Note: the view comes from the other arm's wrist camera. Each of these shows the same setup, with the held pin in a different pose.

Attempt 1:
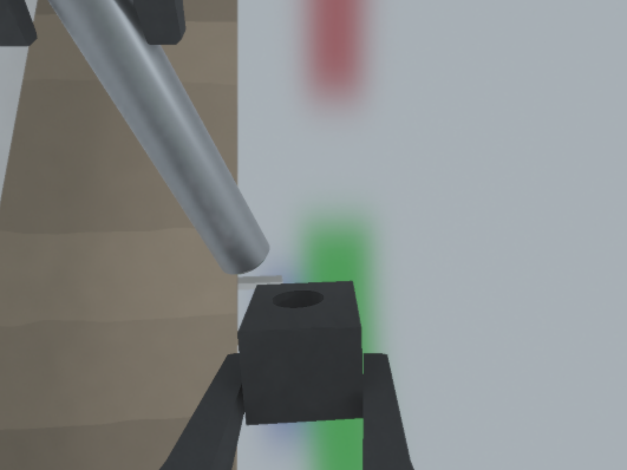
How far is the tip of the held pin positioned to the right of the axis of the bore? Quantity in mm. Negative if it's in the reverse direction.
-10.7
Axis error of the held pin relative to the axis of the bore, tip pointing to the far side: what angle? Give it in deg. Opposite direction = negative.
+20.1
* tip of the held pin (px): (247, 260)

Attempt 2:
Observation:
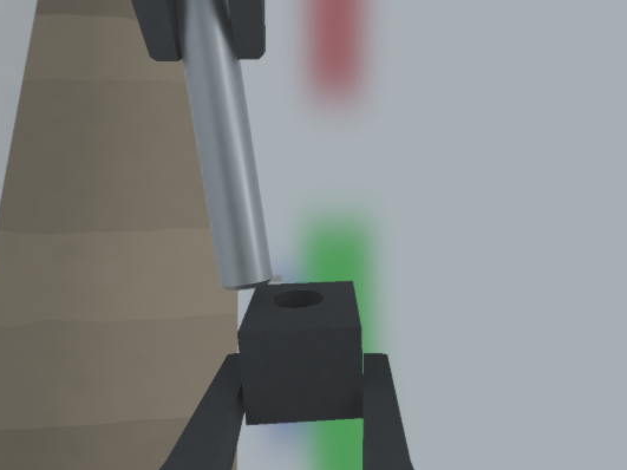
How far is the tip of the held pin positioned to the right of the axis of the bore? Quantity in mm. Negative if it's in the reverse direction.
-11.3
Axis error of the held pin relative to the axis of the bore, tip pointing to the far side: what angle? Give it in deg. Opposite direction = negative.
-9.1
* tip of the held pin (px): (247, 286)

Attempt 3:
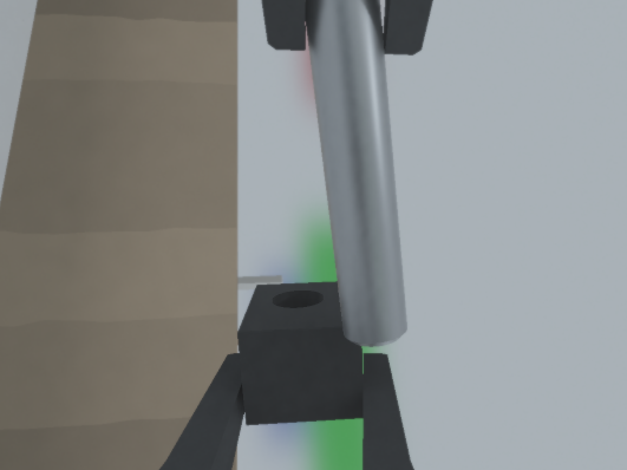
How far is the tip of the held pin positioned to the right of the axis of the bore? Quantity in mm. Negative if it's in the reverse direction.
+15.8
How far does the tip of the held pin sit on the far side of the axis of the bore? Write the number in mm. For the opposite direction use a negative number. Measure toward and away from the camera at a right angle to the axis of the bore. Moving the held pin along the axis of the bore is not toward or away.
-25.4
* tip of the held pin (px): (376, 335)

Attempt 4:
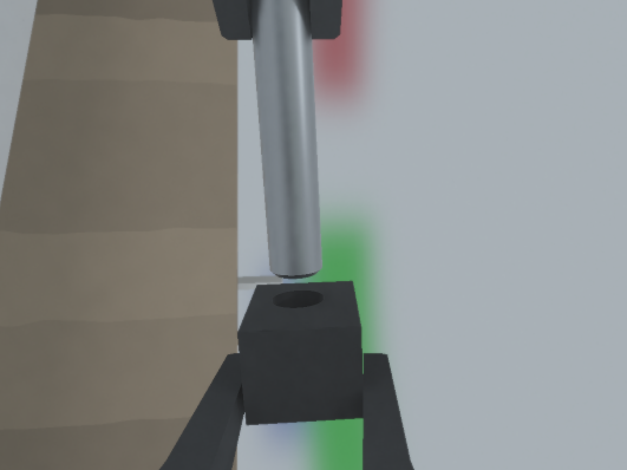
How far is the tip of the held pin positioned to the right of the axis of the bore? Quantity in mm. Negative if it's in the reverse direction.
0.0
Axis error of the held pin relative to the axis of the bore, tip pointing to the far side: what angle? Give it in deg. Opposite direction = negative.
0.0
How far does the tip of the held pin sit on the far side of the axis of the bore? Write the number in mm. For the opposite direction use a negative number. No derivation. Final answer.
0.0
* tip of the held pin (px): (296, 272)

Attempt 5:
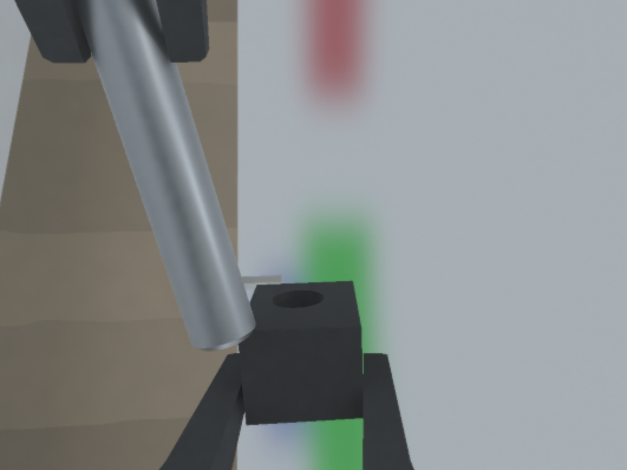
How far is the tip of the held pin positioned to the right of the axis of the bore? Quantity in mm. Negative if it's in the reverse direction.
-15.2
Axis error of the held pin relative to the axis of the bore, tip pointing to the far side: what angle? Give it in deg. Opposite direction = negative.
-3.7
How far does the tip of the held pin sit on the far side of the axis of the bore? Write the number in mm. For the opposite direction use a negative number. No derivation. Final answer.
-22.2
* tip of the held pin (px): (226, 339)
